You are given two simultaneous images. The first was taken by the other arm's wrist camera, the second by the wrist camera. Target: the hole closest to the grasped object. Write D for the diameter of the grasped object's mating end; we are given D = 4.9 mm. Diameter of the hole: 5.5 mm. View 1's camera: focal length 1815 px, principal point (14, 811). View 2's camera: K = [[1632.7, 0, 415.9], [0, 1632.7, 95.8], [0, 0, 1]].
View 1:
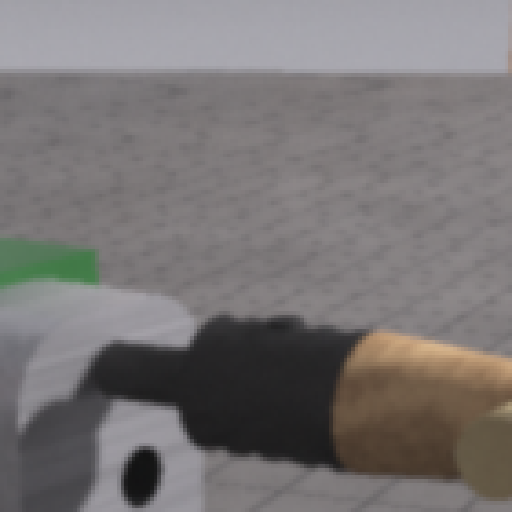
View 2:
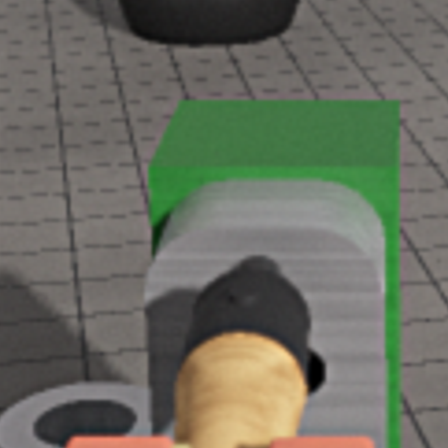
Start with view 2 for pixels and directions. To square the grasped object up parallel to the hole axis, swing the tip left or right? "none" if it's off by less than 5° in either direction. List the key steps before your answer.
Tip at (257, 277)
30 mm back along its center line: (236, 418)
If it were straight, that would be at (223, 426)
The difference has a component of 12.1 px right
At about 12.56 px/mm, that's 12.1 / 12.56 = 1.0 mm
Its rear end leans asin(1.0 / 30) = 2° that way, so its tip points left
=> none
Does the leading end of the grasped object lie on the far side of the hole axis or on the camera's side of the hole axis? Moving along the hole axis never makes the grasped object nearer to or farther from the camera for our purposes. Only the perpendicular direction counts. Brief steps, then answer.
View 2: tip at (257, 277), hole at (298, 371)
View 1: tip at (112, 369), hole at (141, 477)
Let g be the gap along the axis, d the offset away from view 2's camera, and s the offset to the right in view 2
s ≈ -5.7 mm
In view 2 it looks -8.4 mm out along the axis: 0.45 g + 0.89 d + 0.03 s = -8.4
In view 1 it looks -4.4 mm out along the axis: 0.77 g + 0.12 d + 0.62 s = -4.4
Solving: g = 0.3 mm, d = -9.4 mm
=> Camera's side
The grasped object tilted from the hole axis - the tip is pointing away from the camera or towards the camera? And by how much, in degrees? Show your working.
If it were straight, the grasped object would be seen about 24° from end-on
It's seen about 22° from end-on
Its rear end leans 24 - 22 = 2° towards the camera, so its tip points away from the camera
=> 2° away
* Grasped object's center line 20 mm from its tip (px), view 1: (311, 396)
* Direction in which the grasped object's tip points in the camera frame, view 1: [-0.73, -0.26, 0.63]
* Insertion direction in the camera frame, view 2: [0.00, -0.29, 0.96]
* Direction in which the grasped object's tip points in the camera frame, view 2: [-0.04, -0.27, 0.96]
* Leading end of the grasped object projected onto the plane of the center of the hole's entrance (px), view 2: (258, 276)
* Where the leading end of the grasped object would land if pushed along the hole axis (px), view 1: (110, 368)
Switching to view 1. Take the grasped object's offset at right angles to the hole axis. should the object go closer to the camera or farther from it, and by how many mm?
farther from the camera, 7.0 mm
